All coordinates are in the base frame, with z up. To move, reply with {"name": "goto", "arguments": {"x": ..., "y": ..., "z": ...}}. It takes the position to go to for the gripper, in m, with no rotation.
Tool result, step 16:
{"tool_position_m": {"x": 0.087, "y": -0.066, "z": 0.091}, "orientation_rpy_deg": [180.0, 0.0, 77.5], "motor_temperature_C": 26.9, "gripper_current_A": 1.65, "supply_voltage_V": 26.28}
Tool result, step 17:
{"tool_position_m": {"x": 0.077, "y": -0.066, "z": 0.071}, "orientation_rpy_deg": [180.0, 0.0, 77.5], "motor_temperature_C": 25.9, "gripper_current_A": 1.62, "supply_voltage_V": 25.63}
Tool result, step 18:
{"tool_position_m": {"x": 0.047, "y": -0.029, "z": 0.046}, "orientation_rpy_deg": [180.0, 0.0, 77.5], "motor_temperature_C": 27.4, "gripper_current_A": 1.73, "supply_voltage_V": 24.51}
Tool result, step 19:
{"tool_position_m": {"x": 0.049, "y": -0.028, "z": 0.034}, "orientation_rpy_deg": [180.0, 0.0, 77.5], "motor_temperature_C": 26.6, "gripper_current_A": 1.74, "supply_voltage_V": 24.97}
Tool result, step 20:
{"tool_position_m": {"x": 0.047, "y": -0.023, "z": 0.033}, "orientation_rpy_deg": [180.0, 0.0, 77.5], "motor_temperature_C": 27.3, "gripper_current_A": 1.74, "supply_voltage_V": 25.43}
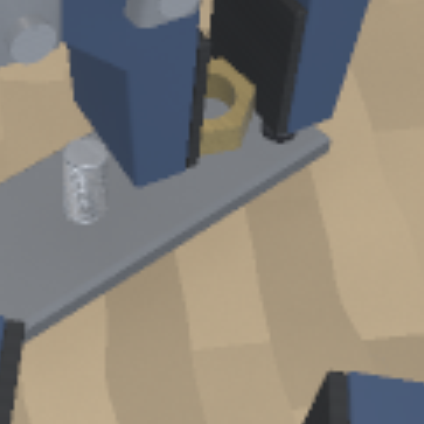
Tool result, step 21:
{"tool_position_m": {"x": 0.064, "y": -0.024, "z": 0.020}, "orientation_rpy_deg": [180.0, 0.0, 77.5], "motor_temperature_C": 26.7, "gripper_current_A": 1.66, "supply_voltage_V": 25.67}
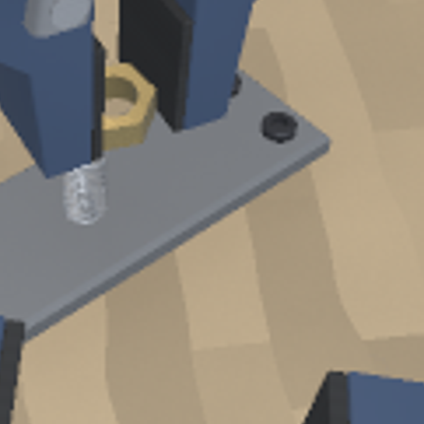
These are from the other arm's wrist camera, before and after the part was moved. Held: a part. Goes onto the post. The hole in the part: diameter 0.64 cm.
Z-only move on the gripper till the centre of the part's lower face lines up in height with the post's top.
{"name": "goto", "arguments": {"x": 0.064, "y": -0.024, "z": 0.017}}
